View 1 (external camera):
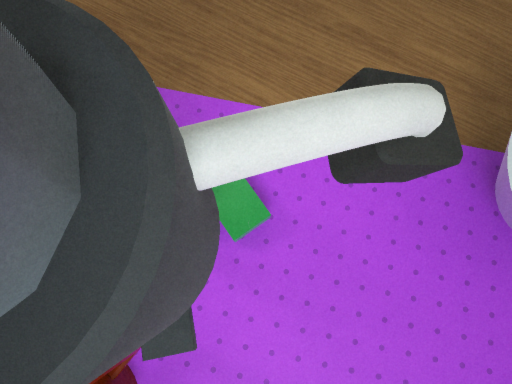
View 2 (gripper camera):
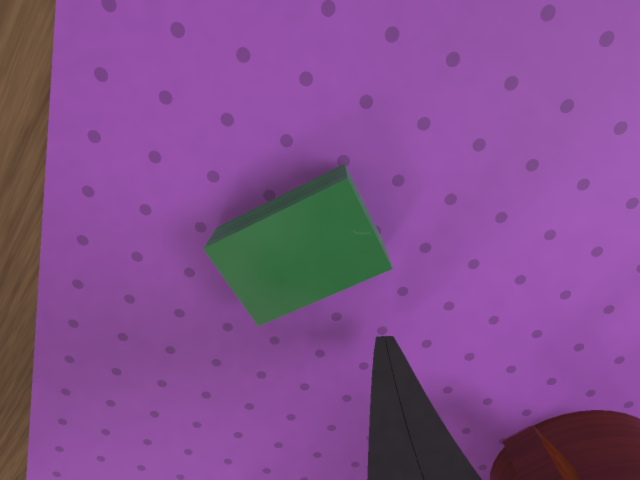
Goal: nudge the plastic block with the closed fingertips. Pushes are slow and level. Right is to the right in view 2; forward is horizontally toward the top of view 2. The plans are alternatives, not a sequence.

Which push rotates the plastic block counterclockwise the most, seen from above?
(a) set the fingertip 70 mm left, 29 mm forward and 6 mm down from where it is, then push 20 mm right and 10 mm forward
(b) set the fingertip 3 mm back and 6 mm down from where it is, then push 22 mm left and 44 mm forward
(b)

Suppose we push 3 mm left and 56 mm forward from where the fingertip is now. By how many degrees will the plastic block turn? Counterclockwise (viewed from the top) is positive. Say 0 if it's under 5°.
36

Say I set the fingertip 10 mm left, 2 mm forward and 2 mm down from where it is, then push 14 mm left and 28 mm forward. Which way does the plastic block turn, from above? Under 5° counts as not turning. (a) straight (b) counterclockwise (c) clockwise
a

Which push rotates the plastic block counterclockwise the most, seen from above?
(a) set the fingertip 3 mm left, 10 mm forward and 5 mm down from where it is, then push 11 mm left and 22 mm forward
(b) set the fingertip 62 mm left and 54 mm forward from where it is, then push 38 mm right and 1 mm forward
(a)

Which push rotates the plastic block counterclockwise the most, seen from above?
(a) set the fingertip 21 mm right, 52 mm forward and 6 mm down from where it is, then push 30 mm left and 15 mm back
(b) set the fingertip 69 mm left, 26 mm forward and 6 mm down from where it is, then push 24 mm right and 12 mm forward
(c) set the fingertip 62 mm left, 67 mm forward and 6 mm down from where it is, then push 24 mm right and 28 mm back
(c)
